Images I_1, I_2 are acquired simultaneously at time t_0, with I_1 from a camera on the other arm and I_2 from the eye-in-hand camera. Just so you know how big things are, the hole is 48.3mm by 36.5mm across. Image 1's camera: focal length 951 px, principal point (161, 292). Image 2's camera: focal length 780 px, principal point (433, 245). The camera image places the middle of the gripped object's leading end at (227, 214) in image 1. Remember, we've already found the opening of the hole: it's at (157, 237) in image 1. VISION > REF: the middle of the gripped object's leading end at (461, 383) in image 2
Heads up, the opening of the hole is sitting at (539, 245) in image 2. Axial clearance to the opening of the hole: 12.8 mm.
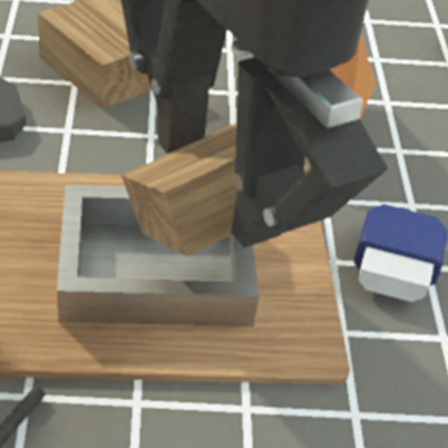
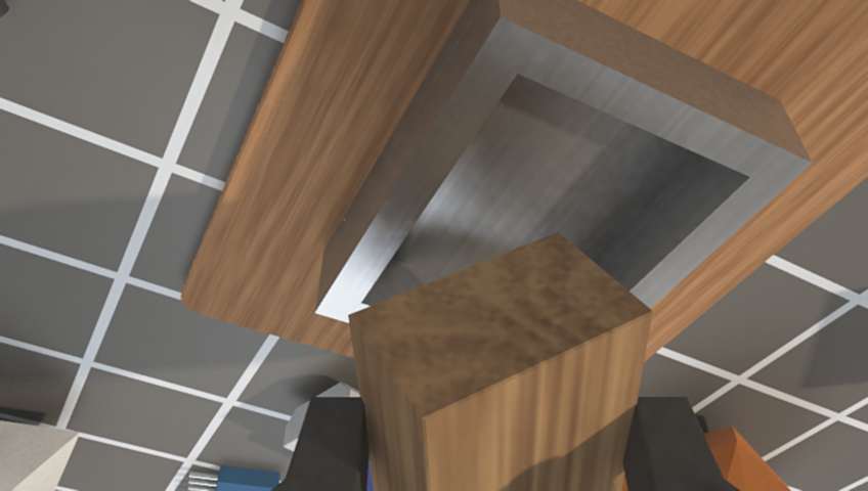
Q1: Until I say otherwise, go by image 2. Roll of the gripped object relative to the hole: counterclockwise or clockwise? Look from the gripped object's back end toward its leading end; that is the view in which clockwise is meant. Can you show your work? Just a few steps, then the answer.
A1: Across its leading end, its midline runs from (363, 427) to (549, 343)
Matched to the hole, that would run from (370, 388) to (538, 379)
So it's rolled about 27° counterclockwise
So: counterclockwise
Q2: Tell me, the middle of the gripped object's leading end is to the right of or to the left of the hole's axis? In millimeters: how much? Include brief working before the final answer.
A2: Leading end at (461, 383), hole at (539, 245)
Gap along the axis ≈ 12.8 mm
Pushed straight in, it lands at (459, 317)
Its miss has a component of 84.6 px left
Scale that way ≈ 6.47 px/mm
Offset = 84.6 / 6.47 = 13.1 mm
So: left, 13.1 mm
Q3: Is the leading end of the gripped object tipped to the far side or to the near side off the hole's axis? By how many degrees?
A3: far side, 7°
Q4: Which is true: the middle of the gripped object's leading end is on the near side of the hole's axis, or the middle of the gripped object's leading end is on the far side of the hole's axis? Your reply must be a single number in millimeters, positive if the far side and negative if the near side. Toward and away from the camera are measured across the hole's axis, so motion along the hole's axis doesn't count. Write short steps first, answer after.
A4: Image 2: leading end at (461, 383), hole at (539, 245)
Image 1: leading end at (227, 214), hole at (157, 237)
Let g be the gap along the axis, d the offset away from image 2's camera, and s the offset to the right in image 2
s ≈ -13.1 mm
In image 2 it looks 19.3 mm out along the axis: 0.73 g + 0.68 d + 0.05 s = 19.3
In image 1 it looks 20.4 mm across the axis (right is positive): 0.8 d - 0.6 s = 20.4
Solving: g = 12.7 mm, d = 15.7 mm
So: 15.7
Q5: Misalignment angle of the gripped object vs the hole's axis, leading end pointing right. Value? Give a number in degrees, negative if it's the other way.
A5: -30
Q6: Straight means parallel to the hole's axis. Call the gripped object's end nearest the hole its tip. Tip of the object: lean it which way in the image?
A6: Right
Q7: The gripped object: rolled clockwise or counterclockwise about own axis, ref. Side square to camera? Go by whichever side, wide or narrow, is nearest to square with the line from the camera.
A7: clockwise
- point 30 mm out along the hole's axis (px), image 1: (163, 161)
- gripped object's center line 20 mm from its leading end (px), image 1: (207, 152)
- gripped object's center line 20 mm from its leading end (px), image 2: (538, 478)
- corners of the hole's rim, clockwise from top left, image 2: (517, 73), (750, 177), (553, 362), (360, 303)
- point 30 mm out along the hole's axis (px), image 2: (562, 425)
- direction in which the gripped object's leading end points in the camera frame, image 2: [-0.49, -0.51, 0.71]
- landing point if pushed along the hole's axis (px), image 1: (222, 245)
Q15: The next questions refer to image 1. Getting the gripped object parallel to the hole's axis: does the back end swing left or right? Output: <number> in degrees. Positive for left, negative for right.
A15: -24
